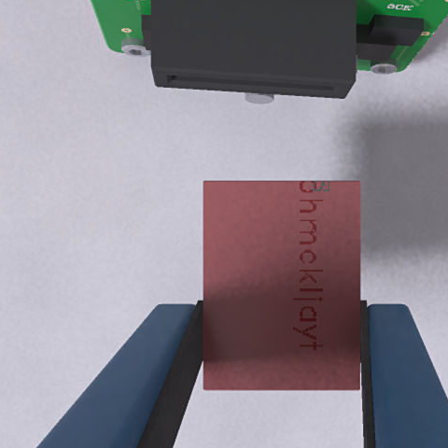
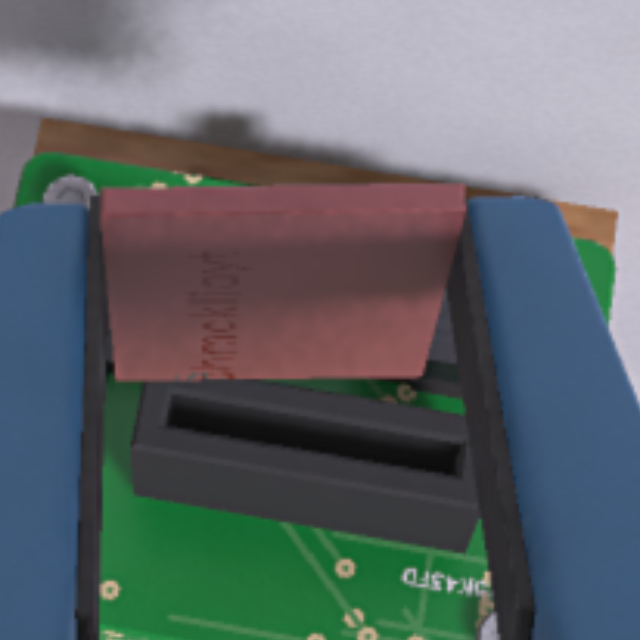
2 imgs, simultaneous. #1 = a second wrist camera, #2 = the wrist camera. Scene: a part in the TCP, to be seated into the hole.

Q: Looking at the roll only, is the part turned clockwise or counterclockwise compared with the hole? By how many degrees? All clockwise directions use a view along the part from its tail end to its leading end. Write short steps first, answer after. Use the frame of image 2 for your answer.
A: Across its leading end, its midline runs from [116, 369] to [421, 364]
Matched to the hole, that would run from [118, 341] to [419, 393]
So it's rolled about 11° counterclockwise
So: Counterclockwise, 11 deg
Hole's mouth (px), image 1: [254, 85]
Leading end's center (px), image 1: [282, 181]
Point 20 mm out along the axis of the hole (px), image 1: [254, 216]
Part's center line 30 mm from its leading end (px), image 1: [282, 376]
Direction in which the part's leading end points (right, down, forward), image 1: [0.00, -1.00, -0.01]
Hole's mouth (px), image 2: [312, 432]
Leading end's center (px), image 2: [268, 367]
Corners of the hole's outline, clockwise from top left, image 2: [171, 391], [461, 441], [456, 474], [165, 424]
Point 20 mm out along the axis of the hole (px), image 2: [325, 349]
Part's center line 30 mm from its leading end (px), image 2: [281, 211]
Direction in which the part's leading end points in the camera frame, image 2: [0.02, 0.36, 0.93]
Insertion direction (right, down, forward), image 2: [0.02, 0.36, 0.93]
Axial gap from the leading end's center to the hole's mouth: 14.5 mm
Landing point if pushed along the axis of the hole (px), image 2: [263, 426]
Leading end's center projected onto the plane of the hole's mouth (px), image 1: [282, 86]
